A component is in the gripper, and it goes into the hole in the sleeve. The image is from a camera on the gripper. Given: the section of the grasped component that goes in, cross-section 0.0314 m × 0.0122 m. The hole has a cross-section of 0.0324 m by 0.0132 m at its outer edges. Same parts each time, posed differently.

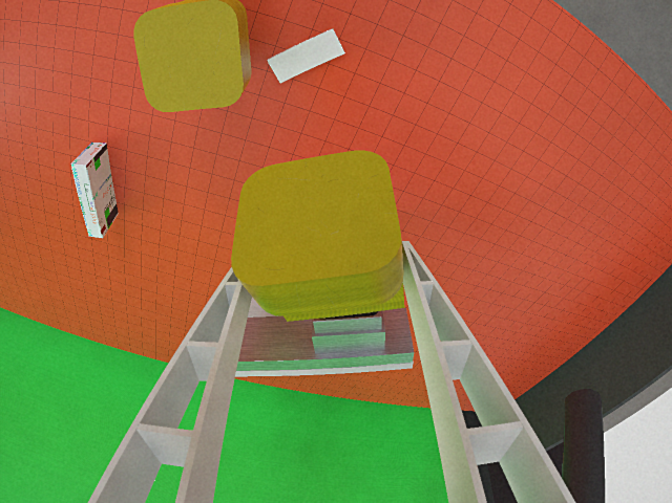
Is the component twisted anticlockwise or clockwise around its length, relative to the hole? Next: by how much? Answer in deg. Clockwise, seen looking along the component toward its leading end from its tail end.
1° clockwise

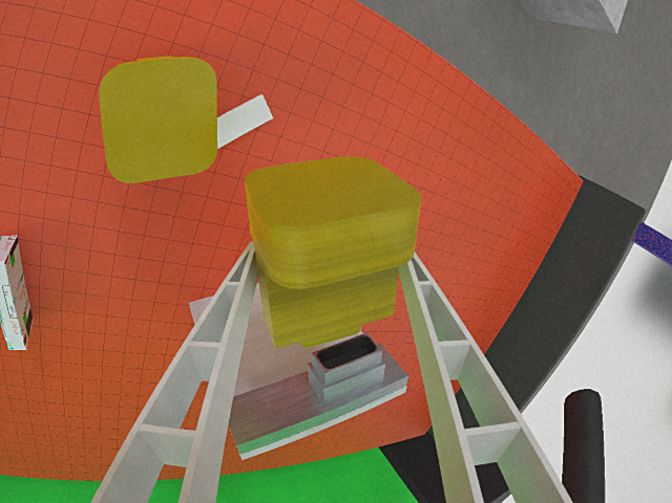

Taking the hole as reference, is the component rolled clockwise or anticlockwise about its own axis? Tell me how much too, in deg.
5° clockwise

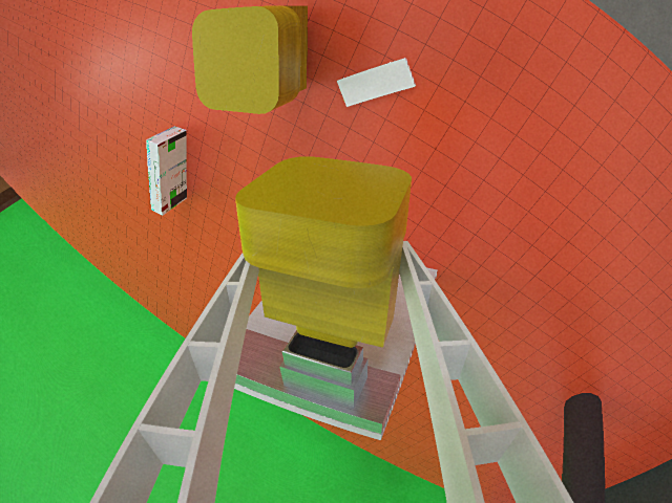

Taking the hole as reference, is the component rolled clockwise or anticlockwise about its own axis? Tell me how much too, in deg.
3° anticlockwise

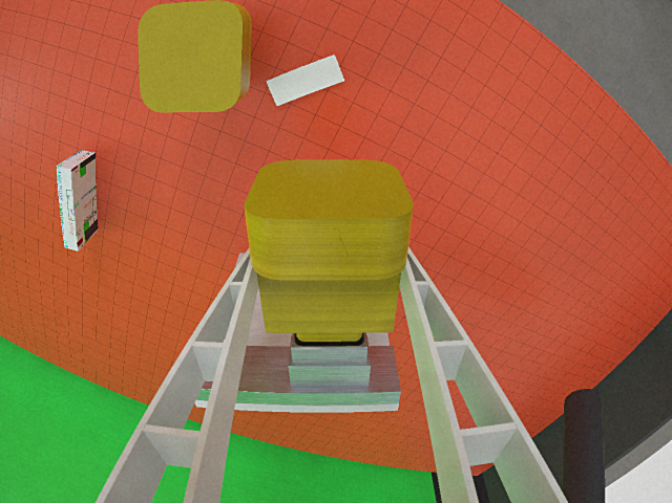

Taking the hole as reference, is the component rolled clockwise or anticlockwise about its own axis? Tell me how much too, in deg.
0°

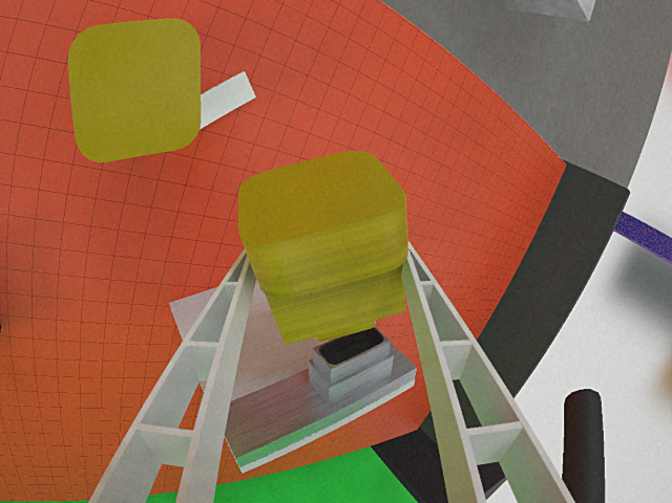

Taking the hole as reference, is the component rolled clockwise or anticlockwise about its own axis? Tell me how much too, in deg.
20° clockwise

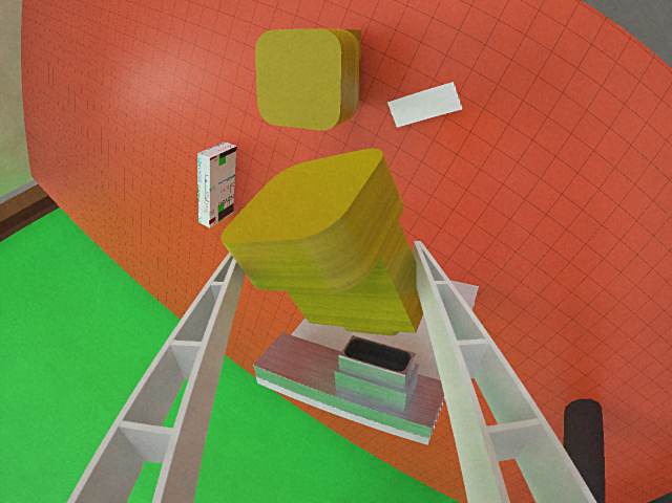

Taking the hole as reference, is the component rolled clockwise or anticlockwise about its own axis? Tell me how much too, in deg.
2° clockwise
